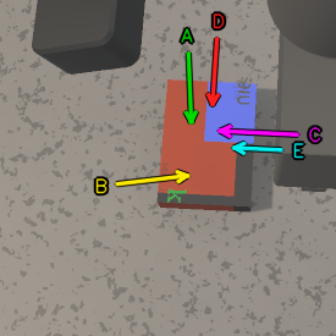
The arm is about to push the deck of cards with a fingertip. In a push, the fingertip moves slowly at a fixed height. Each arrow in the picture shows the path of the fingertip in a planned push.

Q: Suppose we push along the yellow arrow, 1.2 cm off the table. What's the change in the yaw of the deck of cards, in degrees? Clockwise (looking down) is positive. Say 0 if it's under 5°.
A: -12
